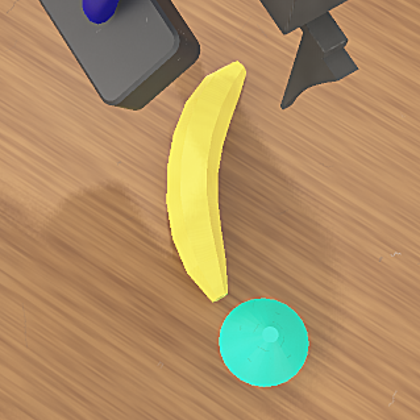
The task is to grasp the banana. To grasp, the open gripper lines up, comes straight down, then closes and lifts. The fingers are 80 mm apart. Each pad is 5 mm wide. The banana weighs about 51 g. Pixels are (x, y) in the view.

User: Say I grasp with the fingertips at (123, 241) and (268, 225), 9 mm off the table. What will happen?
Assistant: It's held firmly, and lifts cleanly.
